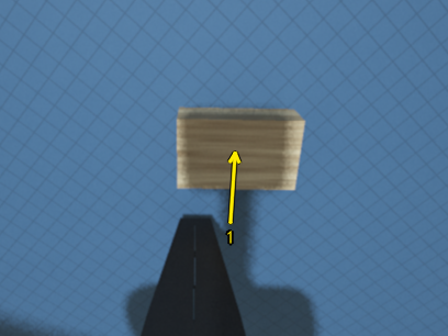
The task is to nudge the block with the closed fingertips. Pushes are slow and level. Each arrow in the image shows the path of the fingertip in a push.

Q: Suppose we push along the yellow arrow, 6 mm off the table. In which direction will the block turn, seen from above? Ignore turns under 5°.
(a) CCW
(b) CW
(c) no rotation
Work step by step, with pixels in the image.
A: The push goes from [230, 222] to [235, 153].
In the image, it goes mostly up.
The center of mass is at [236, 148].
The push's line passes through the center of mass.
Pushing up, through the center of mass, slides it with almost no turn.
Answer: c
